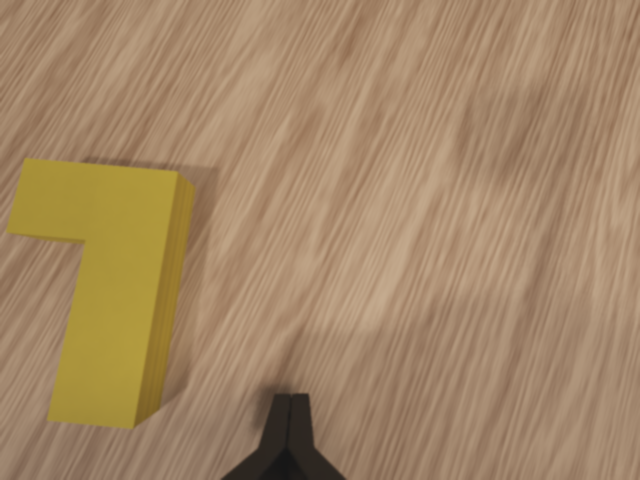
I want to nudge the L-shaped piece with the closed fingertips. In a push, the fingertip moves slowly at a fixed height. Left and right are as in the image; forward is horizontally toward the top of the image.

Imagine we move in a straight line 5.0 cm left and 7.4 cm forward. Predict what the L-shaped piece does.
It slides, and turns counterclockwise by about 10° (seen from above).

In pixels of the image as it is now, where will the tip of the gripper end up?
(166, 213)
